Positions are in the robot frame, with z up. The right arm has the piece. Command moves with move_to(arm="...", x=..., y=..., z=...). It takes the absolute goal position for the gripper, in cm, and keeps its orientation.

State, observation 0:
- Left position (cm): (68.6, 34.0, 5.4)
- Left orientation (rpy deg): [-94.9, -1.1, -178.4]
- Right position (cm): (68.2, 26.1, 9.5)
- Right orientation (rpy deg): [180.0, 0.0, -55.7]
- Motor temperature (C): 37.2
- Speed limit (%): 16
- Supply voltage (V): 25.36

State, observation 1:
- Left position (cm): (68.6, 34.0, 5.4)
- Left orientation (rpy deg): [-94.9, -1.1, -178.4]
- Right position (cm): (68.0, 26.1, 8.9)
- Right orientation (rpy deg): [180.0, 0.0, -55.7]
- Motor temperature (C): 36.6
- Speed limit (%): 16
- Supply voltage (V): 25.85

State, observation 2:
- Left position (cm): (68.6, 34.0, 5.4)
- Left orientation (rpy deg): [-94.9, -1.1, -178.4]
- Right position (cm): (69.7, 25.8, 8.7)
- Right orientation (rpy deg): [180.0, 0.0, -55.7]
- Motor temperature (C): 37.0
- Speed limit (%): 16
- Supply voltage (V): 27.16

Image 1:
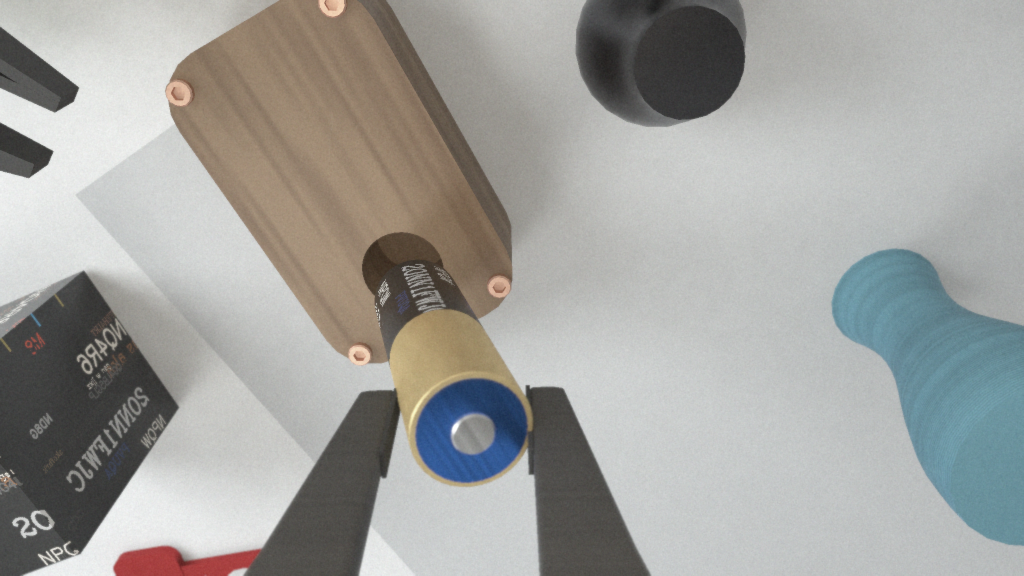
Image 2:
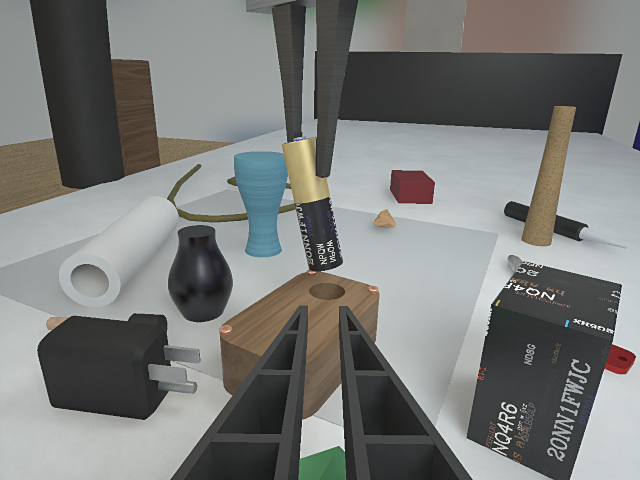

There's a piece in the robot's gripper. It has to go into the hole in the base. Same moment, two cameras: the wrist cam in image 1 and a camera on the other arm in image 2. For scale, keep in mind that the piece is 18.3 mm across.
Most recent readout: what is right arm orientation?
[180.0, 0.0, -55.7]
